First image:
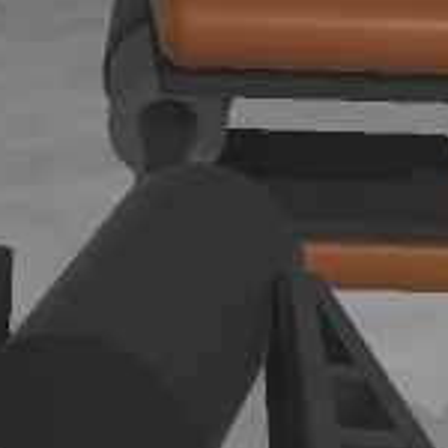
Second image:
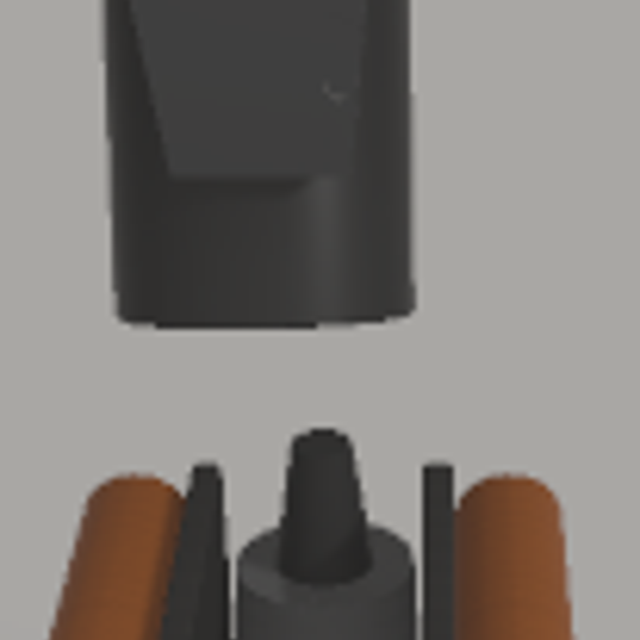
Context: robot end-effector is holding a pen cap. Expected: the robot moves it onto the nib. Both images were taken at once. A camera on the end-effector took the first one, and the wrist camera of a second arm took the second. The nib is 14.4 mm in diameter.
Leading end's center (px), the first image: (208, 252)
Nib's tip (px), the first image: (165, 167)
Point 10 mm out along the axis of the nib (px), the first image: (162, 213)
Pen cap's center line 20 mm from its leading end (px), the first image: (138, 358)
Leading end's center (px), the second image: (265, 316)
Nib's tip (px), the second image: (321, 442)
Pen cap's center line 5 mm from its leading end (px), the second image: (263, 239)
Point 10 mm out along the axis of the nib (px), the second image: (317, 310)
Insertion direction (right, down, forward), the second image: [0.00, 0.89, 0.45]
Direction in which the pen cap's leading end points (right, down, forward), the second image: [0.01, 0.99, 0.16]
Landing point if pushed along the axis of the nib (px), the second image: (272, 473)
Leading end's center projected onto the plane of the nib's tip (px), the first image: (208, 197)

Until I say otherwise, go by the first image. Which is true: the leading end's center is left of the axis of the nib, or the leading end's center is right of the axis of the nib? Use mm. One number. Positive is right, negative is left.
+4.5

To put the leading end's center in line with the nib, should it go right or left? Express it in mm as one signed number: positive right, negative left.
-4.5

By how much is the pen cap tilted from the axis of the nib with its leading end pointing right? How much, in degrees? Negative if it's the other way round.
+17.5

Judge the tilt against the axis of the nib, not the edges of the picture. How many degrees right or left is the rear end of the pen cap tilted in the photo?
17.5° left.

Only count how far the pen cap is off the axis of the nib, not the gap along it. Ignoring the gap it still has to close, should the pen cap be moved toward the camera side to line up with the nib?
Yes

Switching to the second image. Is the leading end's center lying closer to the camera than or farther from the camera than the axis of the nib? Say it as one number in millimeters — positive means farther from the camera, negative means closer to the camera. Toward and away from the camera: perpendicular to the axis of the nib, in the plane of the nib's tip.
-4.4
